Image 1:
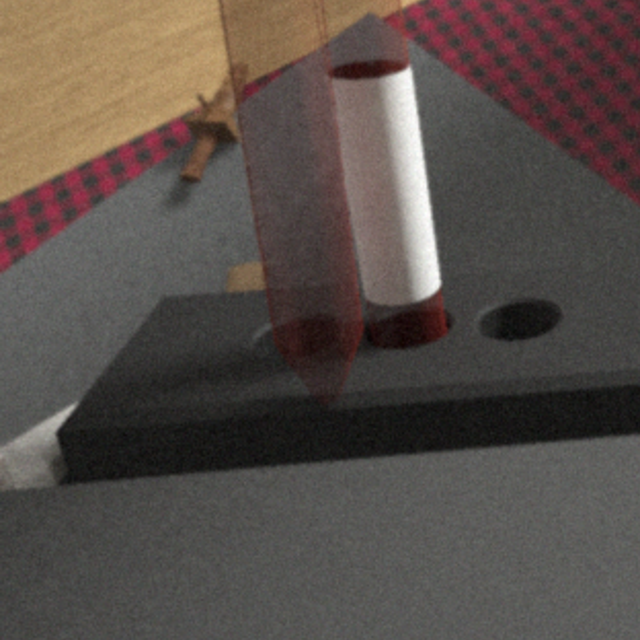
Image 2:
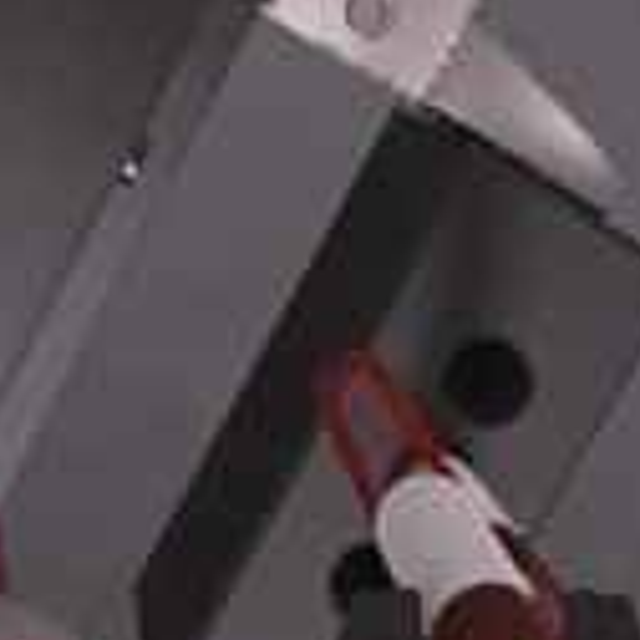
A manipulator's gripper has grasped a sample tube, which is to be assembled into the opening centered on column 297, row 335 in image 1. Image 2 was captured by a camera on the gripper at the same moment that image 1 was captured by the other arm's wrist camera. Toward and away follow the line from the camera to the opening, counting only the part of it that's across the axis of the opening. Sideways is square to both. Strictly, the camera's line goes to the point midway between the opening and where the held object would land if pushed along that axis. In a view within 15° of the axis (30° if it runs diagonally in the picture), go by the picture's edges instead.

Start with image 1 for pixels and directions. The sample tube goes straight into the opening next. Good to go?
Not yet. Tilt the sample tube's tail end 3° left, pivoting on its tip. Move the sample tube 1.8 mm left and 15.3 mm to the far side. Then slide it straight in.
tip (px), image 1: (328, 398)
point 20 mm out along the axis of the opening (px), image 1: (261, 168)
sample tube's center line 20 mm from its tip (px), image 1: (301, 212)
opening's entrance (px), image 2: (489, 381)
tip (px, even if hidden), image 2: (343, 371)
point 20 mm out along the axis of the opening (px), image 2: (532, 423)
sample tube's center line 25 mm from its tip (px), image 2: (380, 439)
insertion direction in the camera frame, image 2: [-0.25, -0.35, 0.90]
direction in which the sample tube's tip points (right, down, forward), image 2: [-0.25, -0.39, 0.88]
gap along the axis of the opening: 0.2 mm
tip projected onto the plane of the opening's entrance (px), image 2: (343, 371)
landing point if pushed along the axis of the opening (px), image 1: (328, 400)
